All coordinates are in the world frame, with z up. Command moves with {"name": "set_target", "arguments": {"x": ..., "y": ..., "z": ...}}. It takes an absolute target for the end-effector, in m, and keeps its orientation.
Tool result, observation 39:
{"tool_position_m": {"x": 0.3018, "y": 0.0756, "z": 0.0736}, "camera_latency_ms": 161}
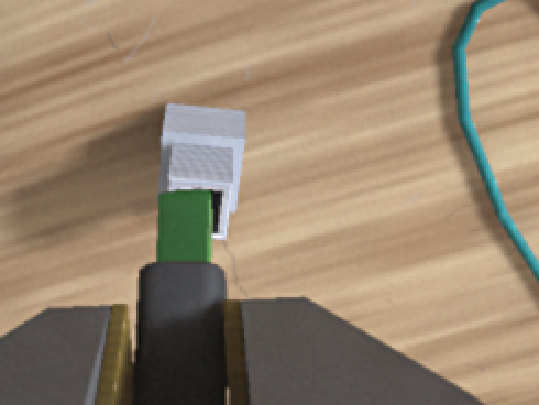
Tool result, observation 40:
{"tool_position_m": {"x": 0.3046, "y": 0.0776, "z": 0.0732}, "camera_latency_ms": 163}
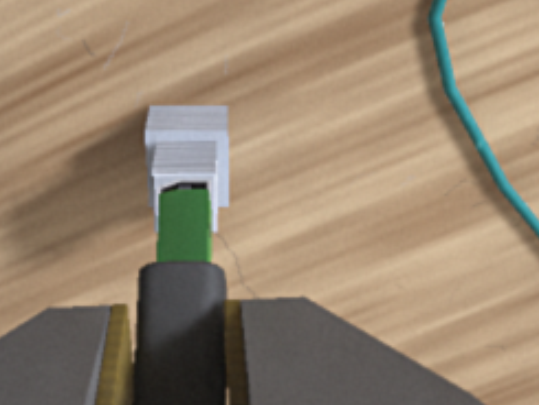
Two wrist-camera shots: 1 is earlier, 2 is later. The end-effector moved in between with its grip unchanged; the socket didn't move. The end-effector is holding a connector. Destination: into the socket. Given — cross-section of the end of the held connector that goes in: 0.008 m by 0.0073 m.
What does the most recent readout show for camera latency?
163 ms
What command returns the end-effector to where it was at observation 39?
{"name": "set_target", "arguments": {"x": 0.3018, "y": 0.0756, "z": 0.0736}}
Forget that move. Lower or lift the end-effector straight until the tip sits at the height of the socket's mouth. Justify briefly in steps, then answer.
Now at {"x": 0.3046, "y": 0.0776, "z": 0.0732}
Move by {"x": 0.0000, "y": 0.0000, "z": -0.0190}
x: 0.3046 + 0.0000 = 0.3046
y: 0.0776 + 0.0000 = 0.0776
z: 0.0732 - 0.0190 = 0.0542
Answer: {"name": "set_target", "arguments": {"x": 0.3046, "y": 0.0776, "z": 0.0542}}
